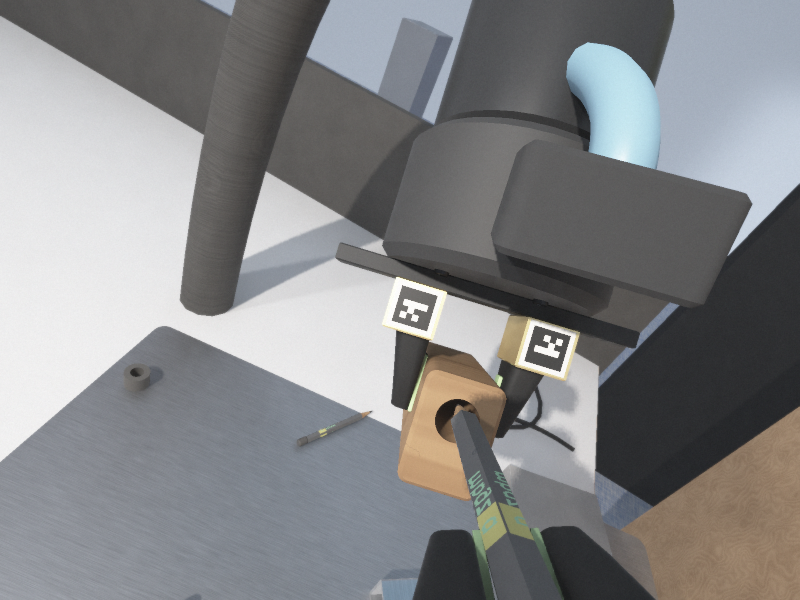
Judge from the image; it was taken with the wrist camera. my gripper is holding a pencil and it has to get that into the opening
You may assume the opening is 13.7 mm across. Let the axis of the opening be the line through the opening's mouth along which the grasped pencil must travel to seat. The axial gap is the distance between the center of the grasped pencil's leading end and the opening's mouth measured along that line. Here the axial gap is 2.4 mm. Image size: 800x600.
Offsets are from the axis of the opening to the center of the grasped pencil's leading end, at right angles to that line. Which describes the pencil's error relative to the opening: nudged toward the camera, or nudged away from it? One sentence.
It's nudged toward the camera.

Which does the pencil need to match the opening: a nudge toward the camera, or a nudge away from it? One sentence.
It needs a nudge away from the camera.
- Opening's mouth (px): (457, 421)
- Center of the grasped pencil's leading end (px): (457, 405)
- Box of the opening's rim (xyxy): [434, 399, 479, 443]
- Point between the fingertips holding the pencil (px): (504, 542)
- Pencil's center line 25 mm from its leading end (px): (468, 433)
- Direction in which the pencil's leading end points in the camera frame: [0.03, -0.04, 1.00]
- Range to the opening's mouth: 14.0 cm
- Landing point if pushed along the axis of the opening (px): (457, 402)
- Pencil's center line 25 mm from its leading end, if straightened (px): (468, 432)
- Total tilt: 1°
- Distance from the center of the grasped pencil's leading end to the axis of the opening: 5.6 mm
